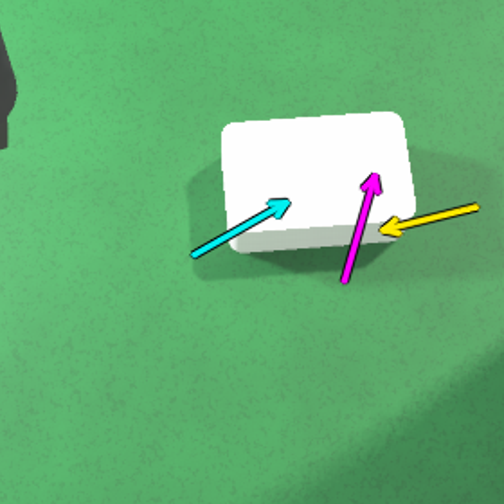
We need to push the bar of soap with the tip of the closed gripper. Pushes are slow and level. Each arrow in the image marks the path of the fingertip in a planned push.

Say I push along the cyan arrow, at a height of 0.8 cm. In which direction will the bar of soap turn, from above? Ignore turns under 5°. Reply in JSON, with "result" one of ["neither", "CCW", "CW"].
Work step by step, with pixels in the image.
The push goes from (194, 255) to (286, 202).
In the image, it goes mostly right.
The center of mass is at (314, 183). Projected to the push's height, it's at (313, 187).
The push's line passes through the center of mass.
Pushing right, through the center of mass, slides it with almost no turn.
Answer: {"result": "neither"}
